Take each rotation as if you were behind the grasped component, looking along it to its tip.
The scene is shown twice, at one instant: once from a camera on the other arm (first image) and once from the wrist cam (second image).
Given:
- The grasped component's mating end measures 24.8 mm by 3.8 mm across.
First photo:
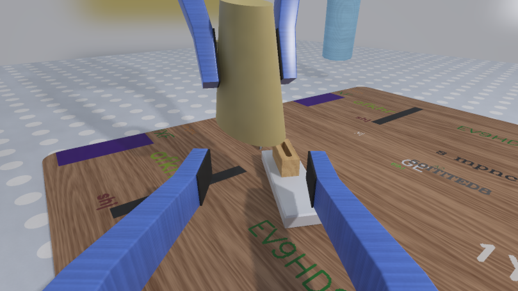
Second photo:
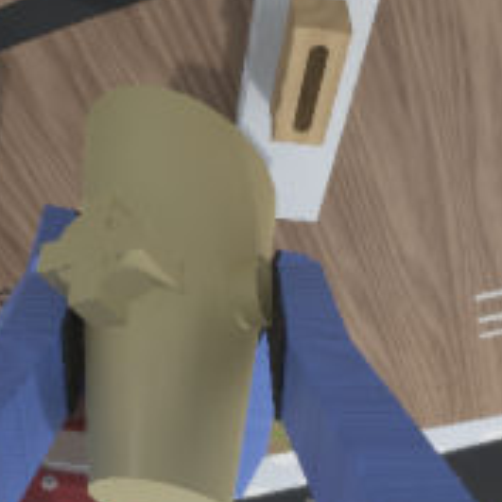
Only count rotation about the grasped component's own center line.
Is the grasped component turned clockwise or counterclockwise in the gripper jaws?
counterclockwise

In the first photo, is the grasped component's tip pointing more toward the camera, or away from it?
away
